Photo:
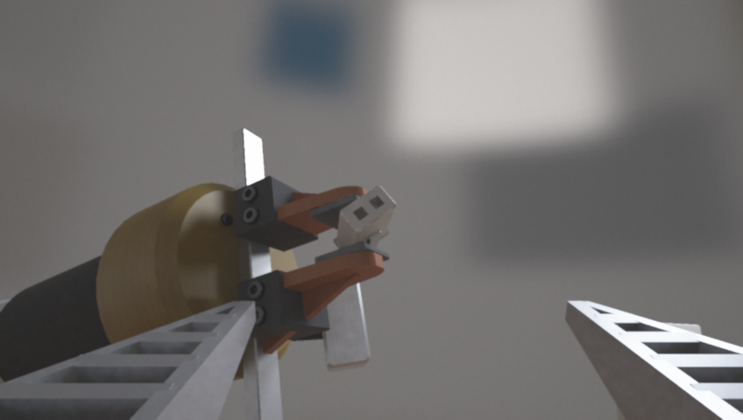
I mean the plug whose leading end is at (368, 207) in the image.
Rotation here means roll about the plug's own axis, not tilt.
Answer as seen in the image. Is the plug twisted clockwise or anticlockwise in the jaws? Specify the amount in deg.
29 degrees anticlockwise

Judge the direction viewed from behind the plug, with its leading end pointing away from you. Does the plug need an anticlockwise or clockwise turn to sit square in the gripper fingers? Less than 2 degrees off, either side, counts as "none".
anticlockwise

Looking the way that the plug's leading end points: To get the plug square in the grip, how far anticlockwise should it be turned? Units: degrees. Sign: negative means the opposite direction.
29

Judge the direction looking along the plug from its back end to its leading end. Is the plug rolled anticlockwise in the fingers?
no
